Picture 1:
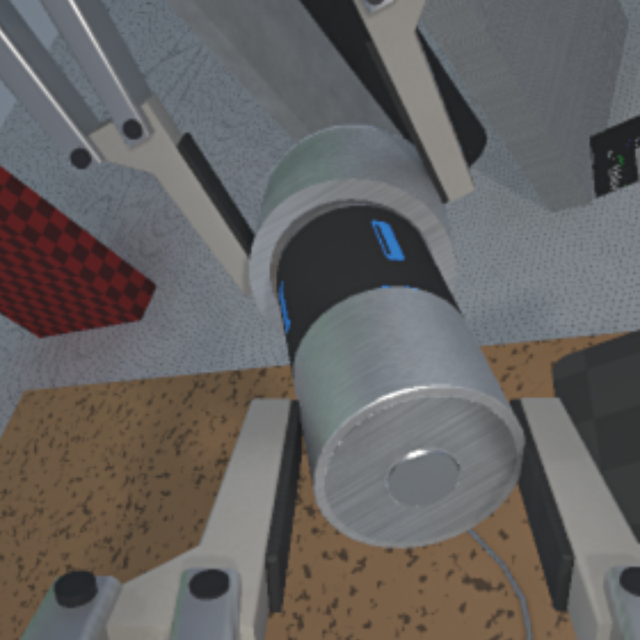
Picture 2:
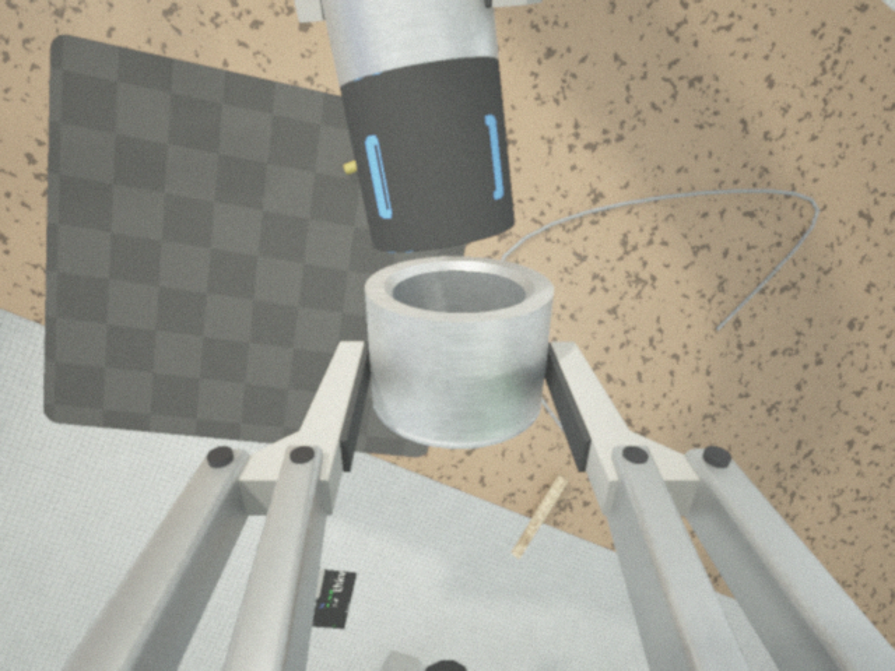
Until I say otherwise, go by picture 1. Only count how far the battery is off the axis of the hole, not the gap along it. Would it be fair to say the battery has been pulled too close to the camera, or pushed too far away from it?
pulled
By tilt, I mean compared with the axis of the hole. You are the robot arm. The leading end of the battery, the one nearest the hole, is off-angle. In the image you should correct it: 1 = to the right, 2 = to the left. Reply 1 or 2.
1
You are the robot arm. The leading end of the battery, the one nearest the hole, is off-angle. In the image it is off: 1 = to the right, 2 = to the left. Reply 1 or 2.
2
